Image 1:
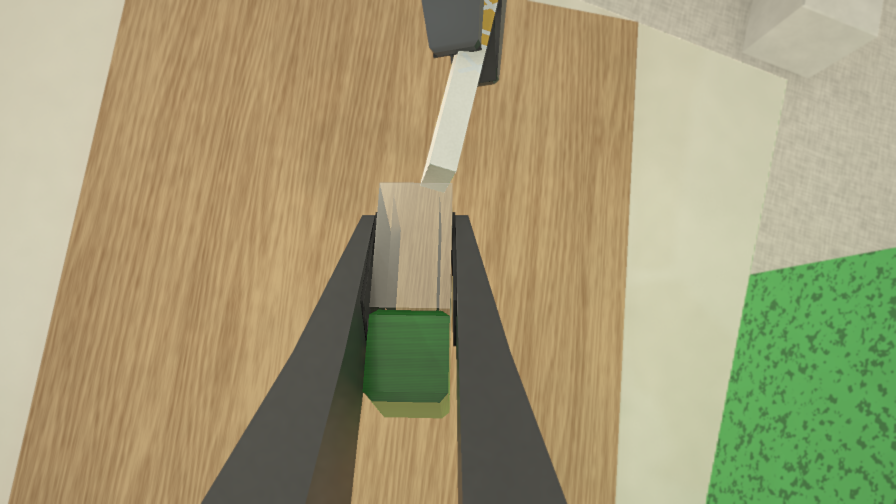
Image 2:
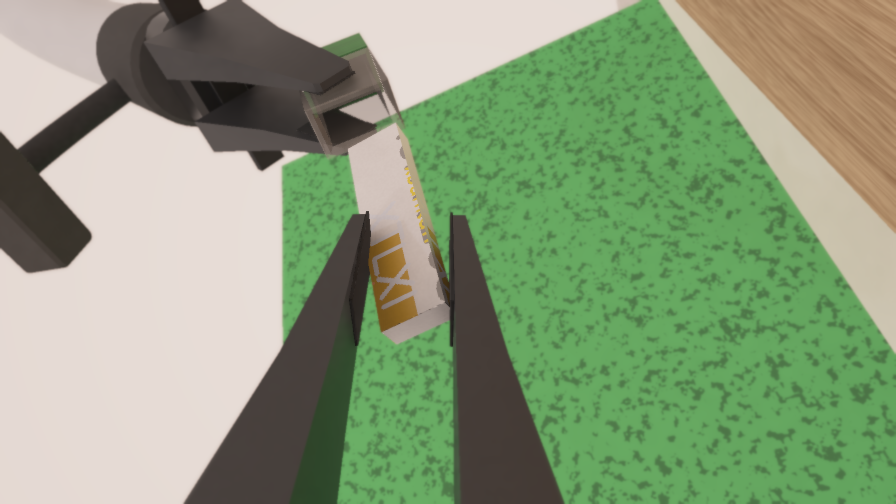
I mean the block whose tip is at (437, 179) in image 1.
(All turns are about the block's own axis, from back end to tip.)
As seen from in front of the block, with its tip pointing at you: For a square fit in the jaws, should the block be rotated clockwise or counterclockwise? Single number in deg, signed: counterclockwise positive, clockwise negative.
26
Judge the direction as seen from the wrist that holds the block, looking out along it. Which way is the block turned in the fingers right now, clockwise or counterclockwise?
Counterclockwise
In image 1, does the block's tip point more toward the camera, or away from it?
Toward
